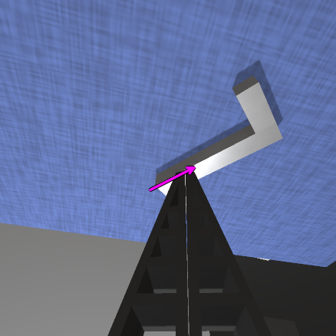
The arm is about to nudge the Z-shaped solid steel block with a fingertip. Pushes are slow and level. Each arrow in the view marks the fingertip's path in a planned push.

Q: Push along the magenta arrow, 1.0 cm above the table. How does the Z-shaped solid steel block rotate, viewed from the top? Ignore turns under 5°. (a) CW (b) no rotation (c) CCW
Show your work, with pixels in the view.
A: The push goes from (150, 189) to (193, 167).
In the view, it goes mostly right.
The center of mass is at (212, 158).
The push's line passes through the center of mass.
Pushing right, through the center of mass, slides it with almost no turn.
Answer: b
